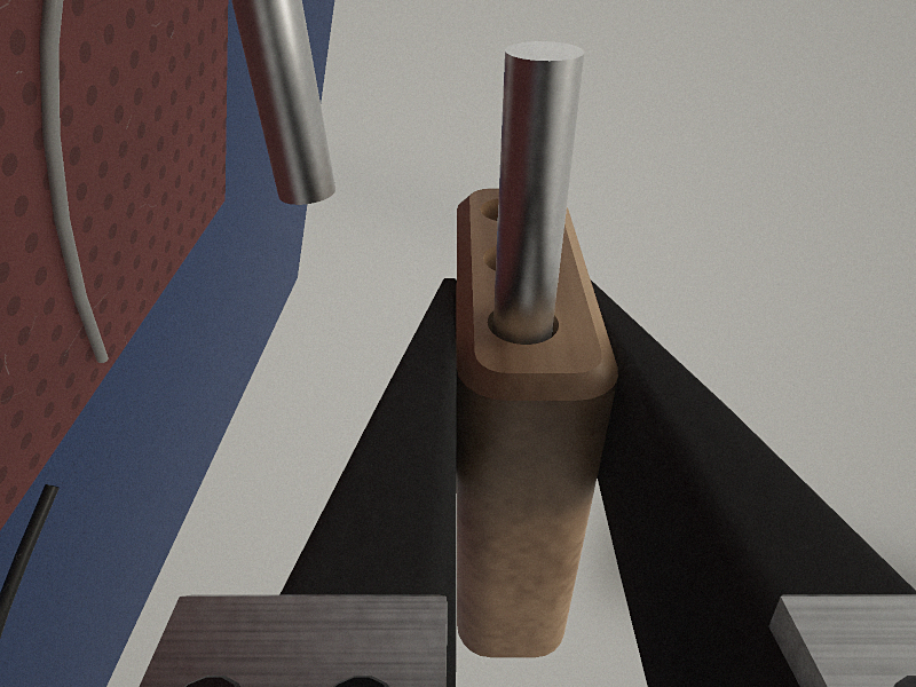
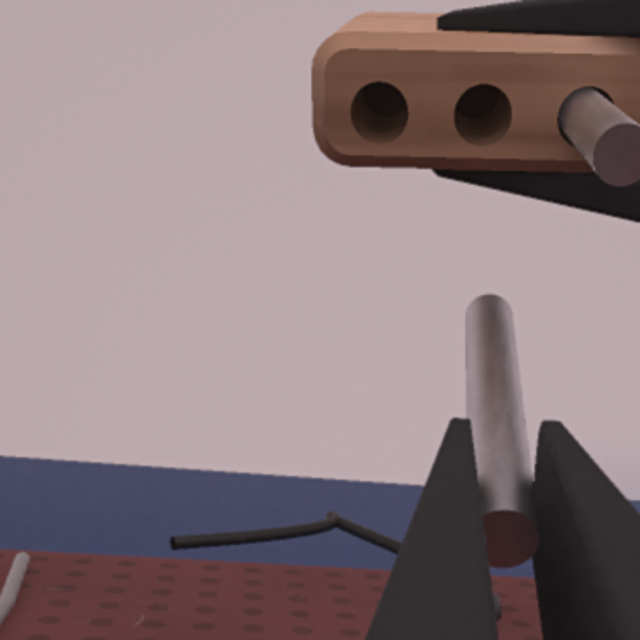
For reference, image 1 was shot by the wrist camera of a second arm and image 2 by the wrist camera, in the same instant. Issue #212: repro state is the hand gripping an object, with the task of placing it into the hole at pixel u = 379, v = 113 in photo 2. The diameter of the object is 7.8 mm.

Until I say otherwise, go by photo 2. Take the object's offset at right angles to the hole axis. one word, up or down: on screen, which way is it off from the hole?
down

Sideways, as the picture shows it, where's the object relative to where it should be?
Too far right

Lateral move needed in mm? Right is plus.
-18 mm

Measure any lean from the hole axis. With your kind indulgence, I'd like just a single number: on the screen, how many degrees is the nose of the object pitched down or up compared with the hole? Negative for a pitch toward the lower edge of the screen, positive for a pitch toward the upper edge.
+3°

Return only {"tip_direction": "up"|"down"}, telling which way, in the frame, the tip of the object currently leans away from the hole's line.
{"tip_direction": "up"}

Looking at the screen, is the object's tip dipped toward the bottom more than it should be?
No
